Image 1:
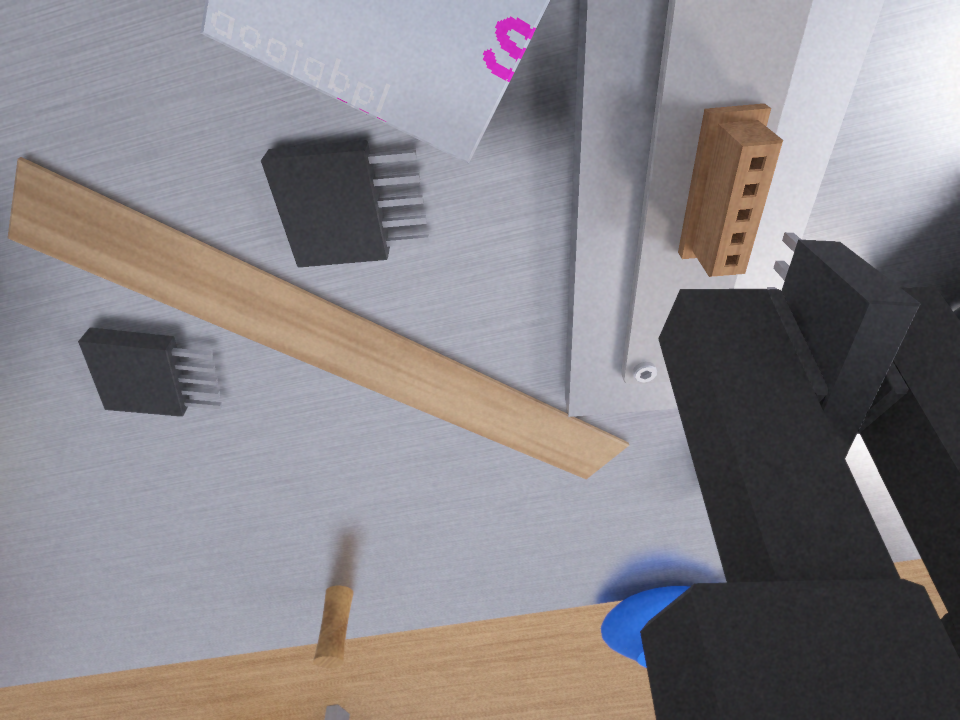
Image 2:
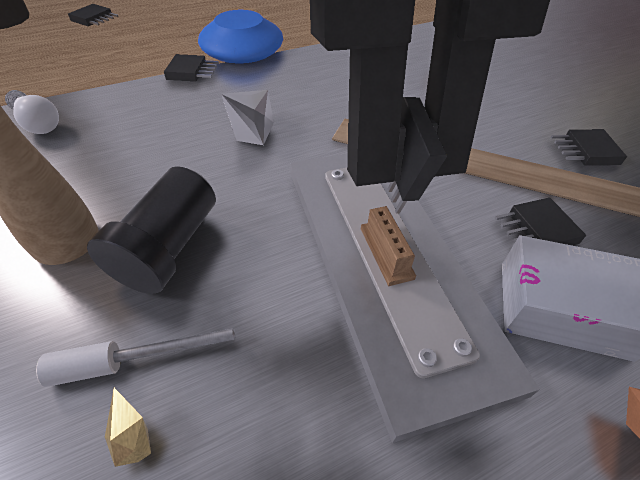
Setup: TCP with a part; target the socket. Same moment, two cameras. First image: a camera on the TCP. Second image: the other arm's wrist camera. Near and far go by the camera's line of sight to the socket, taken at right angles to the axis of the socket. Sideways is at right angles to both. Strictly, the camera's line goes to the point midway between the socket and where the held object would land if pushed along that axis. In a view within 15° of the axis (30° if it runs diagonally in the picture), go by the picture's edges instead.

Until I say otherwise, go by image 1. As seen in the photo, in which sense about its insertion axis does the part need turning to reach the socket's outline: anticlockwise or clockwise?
anticlockwise
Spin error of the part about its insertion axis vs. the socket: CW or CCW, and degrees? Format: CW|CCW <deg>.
CW 5
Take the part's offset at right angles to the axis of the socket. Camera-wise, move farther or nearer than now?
Nearer
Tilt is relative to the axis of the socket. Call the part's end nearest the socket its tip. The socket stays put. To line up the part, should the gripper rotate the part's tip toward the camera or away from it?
Rotate the tip 13° toward the camera.
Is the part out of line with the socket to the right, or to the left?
left
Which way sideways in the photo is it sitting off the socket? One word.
left
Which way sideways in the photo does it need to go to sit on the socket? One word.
right
